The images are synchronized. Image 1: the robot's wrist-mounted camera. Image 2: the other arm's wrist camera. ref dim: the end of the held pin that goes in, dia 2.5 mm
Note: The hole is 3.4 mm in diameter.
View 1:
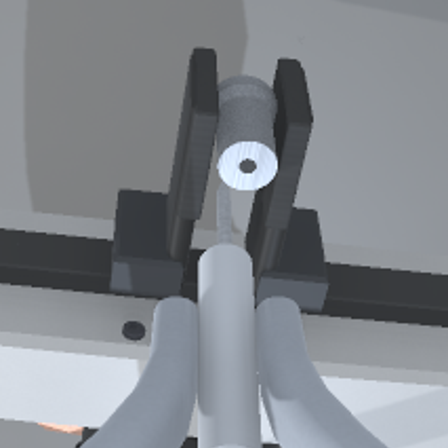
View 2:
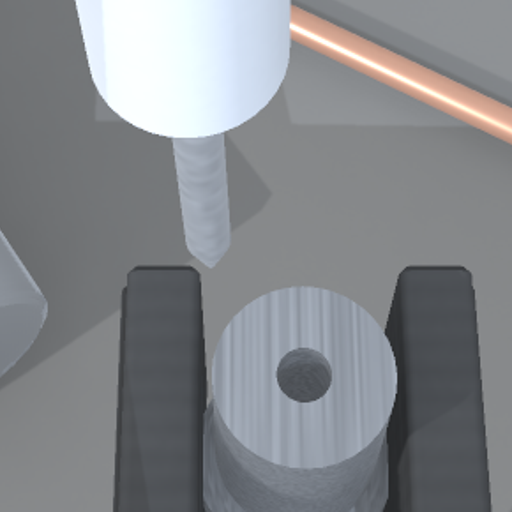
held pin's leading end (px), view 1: (223, 181)
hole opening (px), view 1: (247, 166)
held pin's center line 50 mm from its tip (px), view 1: (228, 373)
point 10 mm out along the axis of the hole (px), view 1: (250, 197)
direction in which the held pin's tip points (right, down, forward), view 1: [0.00, -0.61, 0.79]
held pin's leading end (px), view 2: (211, 265)
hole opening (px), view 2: (304, 374)
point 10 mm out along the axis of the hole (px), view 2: (310, 320)
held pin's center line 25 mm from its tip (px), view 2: (188, 42)
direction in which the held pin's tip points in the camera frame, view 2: [0.02, 0.53, 0.85]
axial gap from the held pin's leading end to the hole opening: 0.0105 m
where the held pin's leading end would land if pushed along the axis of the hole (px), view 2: (213, 325)
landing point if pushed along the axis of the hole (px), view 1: (221, 149)

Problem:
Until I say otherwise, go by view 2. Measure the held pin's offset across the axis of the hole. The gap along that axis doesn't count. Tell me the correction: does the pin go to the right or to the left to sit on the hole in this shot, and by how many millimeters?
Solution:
To the right, 5.7 millimeters

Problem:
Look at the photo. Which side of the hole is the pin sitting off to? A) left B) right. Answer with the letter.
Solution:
A

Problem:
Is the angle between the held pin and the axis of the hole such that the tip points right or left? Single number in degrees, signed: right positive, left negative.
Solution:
1

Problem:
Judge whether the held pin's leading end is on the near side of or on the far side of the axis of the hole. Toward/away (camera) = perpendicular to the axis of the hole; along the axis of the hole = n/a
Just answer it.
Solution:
far side

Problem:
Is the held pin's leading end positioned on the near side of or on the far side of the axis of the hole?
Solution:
far side

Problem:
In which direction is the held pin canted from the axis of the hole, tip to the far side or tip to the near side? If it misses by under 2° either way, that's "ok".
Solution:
ok
